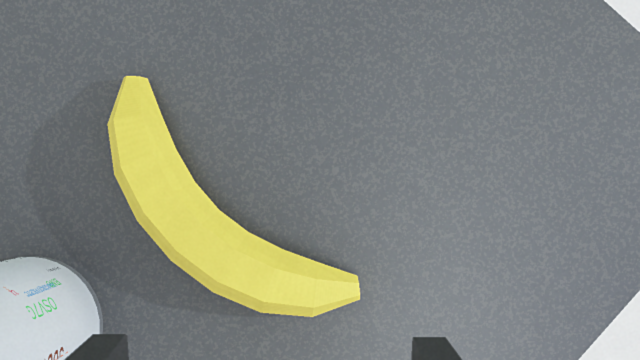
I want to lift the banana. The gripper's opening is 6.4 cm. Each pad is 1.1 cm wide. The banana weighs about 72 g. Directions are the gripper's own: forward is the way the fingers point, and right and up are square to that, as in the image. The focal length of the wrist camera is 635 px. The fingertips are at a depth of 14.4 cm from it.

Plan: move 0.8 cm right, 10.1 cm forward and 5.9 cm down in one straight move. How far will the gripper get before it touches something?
All the way

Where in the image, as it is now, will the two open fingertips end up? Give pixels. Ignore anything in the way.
(229, 357) and (387, 358)
